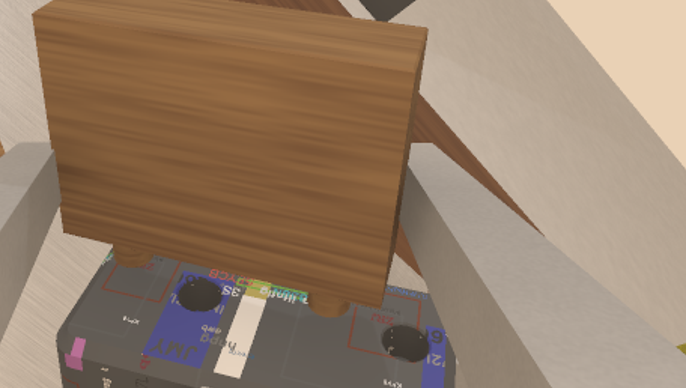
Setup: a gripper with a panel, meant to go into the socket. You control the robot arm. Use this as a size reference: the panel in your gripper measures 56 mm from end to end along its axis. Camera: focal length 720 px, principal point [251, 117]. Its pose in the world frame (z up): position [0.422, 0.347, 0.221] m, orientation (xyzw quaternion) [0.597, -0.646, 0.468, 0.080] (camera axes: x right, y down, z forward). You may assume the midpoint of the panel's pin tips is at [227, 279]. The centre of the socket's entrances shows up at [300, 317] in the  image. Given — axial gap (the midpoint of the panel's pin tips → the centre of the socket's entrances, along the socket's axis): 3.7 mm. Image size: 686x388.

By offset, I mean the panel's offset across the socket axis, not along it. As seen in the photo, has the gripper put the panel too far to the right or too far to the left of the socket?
It has put it too far to the left.
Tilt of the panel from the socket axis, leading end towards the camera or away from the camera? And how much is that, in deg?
towards, 1°
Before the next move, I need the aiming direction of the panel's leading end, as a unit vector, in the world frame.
[-0.50, -0.47, -0.73]
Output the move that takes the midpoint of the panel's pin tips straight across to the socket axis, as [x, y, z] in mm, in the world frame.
[-9.2, -7.3, 10.4]
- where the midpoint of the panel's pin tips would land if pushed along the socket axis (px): [227, 292]
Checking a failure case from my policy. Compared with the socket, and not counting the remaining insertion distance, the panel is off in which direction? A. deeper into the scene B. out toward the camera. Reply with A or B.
A
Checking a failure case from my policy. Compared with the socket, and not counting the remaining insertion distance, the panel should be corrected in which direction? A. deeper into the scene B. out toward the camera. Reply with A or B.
B
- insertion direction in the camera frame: [-0.04, 0.85, 0.52]
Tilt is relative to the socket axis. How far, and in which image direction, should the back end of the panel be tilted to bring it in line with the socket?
2° to the right
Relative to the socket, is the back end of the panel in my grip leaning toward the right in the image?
No
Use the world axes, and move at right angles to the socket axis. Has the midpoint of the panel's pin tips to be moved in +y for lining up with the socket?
no
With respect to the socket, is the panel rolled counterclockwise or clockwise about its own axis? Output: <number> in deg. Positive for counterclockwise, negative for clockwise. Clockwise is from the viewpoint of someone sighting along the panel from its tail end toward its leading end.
-3
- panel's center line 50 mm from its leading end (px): [227, 52]
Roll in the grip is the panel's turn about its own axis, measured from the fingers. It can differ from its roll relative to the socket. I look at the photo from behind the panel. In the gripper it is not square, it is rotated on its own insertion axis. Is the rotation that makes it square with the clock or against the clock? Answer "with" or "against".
against
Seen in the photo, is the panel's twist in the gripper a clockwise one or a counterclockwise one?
It's a clockwise twist.
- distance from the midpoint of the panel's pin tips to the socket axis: 16 mm
